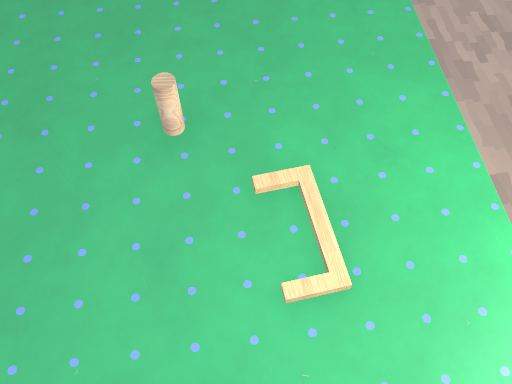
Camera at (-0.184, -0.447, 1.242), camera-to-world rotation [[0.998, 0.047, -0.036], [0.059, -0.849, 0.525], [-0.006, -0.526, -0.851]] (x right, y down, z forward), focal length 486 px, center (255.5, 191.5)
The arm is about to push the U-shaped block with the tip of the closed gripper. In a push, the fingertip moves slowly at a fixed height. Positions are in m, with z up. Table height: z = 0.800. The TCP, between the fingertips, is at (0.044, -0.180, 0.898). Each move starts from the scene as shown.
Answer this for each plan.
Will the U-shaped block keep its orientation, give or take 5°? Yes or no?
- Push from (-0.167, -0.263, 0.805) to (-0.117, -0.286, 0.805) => No
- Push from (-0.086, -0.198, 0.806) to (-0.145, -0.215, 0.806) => Yes
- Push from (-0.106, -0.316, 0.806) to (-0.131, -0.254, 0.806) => Yes
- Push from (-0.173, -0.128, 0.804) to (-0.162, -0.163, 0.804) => Yes
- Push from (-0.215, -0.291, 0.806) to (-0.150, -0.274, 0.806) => No
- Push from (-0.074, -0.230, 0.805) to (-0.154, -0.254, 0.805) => No
